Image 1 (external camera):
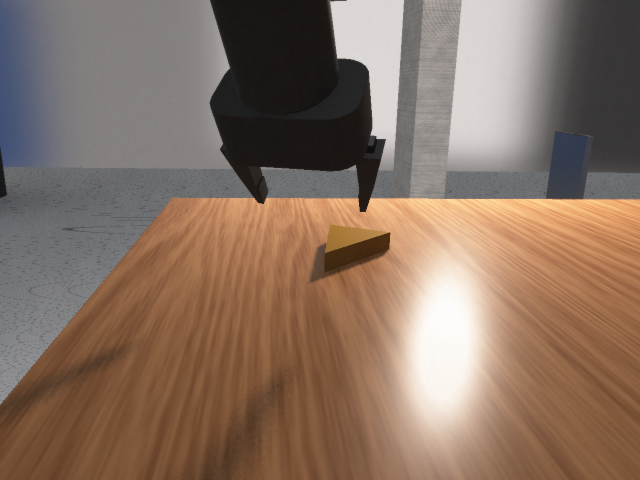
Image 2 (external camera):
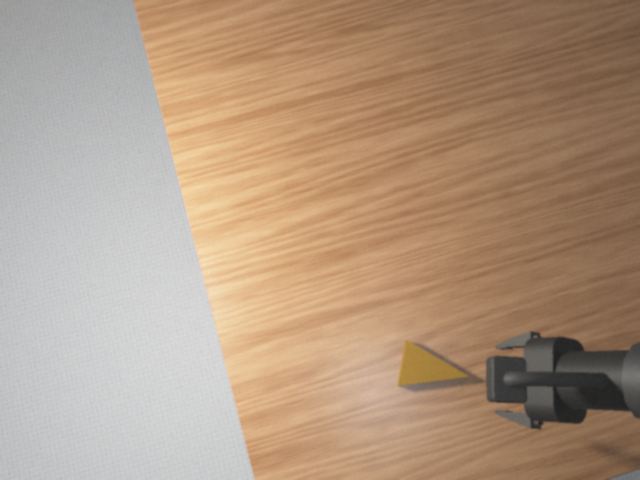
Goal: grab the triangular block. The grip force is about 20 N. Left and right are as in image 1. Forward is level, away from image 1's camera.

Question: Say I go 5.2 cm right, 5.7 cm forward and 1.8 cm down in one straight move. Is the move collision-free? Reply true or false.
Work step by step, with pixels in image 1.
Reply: Path of the gripper's tip: (312, 201) to (377, 210)
Height above the table: 6.0 cm to 4.2 cm
Nothing is in the way.
Answer: true
